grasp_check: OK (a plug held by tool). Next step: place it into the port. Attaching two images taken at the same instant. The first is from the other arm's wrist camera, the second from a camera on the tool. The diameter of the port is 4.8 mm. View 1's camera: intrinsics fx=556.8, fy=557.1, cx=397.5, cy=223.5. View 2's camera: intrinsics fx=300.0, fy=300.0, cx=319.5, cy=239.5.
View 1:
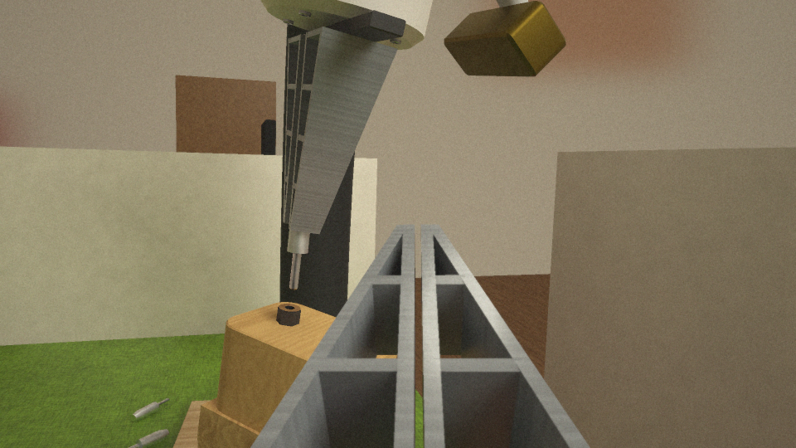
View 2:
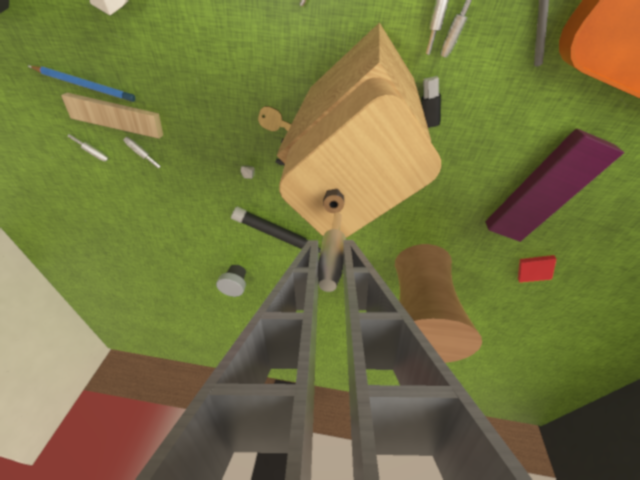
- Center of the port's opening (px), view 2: x=333, y=204
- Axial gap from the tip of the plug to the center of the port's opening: 10.1 mm
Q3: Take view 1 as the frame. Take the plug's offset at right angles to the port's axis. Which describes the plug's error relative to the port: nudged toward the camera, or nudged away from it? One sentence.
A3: It's nudged toward the camera.
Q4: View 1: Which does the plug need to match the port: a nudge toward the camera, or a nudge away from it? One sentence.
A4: It needs a nudge away from the camera.
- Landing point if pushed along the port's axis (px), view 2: x=337, y=204
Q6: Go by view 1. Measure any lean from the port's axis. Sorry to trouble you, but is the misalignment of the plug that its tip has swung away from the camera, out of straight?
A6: No
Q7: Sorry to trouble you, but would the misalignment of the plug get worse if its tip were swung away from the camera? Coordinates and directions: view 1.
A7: No
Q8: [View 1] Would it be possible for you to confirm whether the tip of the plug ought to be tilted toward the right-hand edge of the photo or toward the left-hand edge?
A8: It ought to be tilted toward the left-hand edge.
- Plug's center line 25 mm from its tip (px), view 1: x=299, y=237
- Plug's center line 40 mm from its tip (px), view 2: x=329, y=273
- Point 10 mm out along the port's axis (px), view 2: x=334, y=215
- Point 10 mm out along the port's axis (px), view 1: x=292, y=287
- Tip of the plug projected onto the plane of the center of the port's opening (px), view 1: x=290, y=309
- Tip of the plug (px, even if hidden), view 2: x=337, y=215
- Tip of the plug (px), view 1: x=293, y=289
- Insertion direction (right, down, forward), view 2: [0.02, -0.61, 0.79]
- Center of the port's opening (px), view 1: x=289, y=307
